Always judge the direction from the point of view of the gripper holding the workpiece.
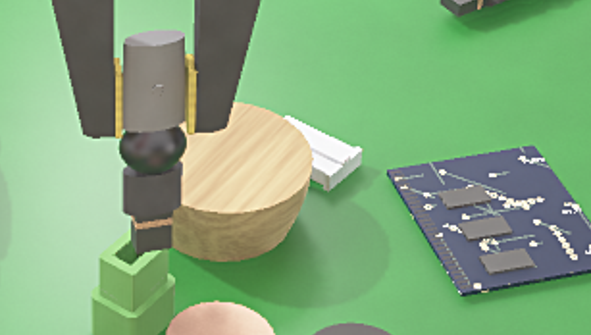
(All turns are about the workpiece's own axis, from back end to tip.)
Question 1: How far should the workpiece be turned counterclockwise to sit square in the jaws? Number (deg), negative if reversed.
-9
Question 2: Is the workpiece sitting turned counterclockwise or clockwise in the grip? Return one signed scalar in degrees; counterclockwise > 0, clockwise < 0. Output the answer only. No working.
9
